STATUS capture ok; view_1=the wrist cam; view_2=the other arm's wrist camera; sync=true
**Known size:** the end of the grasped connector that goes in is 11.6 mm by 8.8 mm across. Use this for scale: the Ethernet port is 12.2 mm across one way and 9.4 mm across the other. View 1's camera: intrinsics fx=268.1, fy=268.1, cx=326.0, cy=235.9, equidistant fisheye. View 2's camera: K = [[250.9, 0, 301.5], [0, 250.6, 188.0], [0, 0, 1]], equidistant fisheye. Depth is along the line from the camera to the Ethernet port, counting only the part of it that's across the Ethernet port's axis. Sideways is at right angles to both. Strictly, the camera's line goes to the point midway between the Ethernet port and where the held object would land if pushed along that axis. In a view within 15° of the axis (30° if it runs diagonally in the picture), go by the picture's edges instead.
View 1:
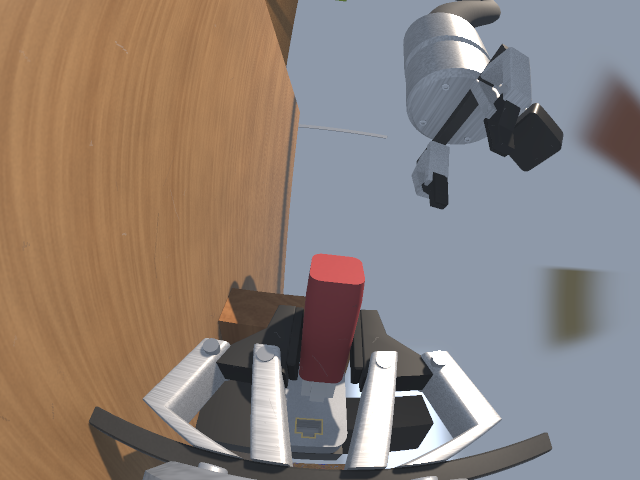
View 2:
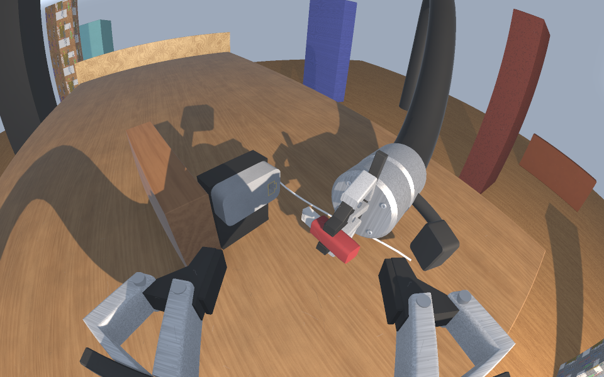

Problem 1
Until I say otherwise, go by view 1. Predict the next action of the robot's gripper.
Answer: Tilt the grasped connector's tail end 9 degrees to the near side, pivoting on its leading end. Twist it 3 degrees counterclockwise, as seen from its tail end. Move the grasped connector 2.1 mm to the near side. Then guide it straight in.
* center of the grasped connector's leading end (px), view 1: (317, 390)
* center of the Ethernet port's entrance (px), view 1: (309, 426)
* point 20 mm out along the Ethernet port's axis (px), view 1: (312, 413)
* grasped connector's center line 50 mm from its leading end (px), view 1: (335, 281)
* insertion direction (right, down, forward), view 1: [-0.12, 0.84, 0.53]
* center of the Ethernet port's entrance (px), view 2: (271, 188)
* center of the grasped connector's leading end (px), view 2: (304, 212)
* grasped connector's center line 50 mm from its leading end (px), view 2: (348, 251)
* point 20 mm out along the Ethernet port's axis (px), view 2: (287, 198)
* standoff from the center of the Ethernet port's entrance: 42.2 mm
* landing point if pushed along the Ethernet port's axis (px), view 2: (269, 189)
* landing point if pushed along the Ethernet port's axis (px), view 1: (309, 422)
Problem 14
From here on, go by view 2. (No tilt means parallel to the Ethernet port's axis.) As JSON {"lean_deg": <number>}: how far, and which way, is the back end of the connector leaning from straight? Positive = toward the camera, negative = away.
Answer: {"lean_deg": 6}
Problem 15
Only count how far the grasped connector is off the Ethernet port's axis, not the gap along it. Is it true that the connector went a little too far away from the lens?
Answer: No
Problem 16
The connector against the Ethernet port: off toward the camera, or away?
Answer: toward the camera
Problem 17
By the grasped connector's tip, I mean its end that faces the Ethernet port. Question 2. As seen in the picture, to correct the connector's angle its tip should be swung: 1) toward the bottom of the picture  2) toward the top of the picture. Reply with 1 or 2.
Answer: 1
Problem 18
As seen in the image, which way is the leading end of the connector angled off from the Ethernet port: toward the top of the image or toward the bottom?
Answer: top
